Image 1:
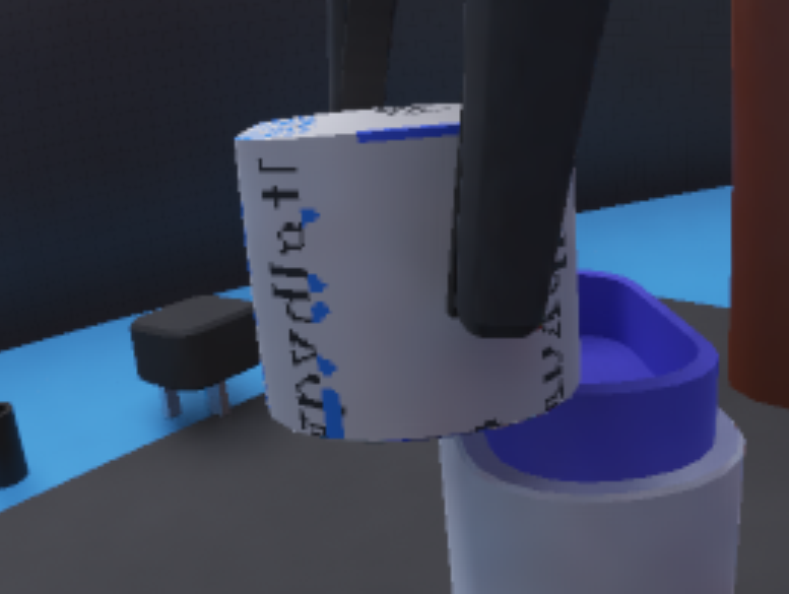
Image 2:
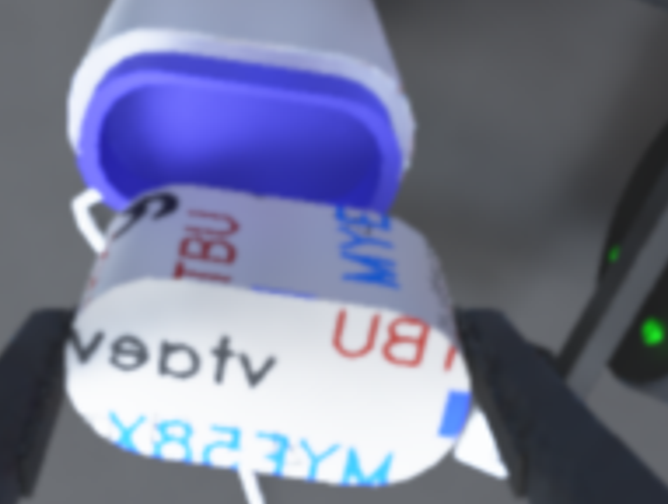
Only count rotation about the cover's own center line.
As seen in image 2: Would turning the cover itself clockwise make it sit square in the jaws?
no

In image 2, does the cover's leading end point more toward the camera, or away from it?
away
